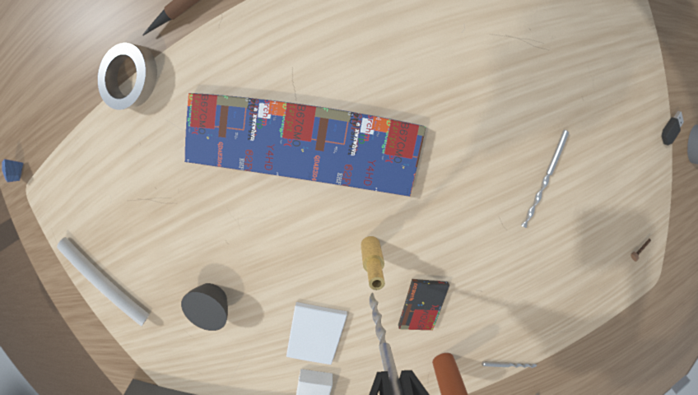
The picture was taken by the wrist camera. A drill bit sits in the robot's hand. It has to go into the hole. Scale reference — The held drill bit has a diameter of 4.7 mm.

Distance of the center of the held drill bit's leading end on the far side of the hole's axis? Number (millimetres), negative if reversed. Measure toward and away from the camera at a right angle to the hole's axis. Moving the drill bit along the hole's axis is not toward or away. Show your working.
Leading end at [372, 296], hole at [376, 283]
Gap along the axis ≈ 0.4 mm
Pushed straight in, it lands at [372, 295]
Its miss has a component of 11.3 px to the far side
Scale that way ≈ 1.55 px/mm
Offset = 11.3 / 1.55 = 7.3 mm
So: 7.3
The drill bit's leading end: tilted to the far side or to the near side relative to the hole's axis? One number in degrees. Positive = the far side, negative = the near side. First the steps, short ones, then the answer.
If it were straight, the drill bit would be seen about 38° from end-on
It's seen about 33° from end-on
Its rear end leans 38 - 33 = 5° to the near side, so its leading end points to the far side
So: 5
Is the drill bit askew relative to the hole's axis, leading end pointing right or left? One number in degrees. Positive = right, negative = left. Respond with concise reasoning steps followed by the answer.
Leading end at [372, 296]
50 mm back along its center line: [388, 363]
If it were straight, that would be at [382, 371]
The difference has a component of 7.5 px right
At about 2.6 px/mm, that's 7.5 / 2.6 = 2.9 mm
Its rear end leans asin(2.9 / 50) = 3° that way, so its leading end points left
So: -3
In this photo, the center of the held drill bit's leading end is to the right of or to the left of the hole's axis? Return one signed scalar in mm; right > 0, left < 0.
-3.3
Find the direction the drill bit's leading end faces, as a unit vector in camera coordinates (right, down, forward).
[-0.06, -0.25, 0.97]
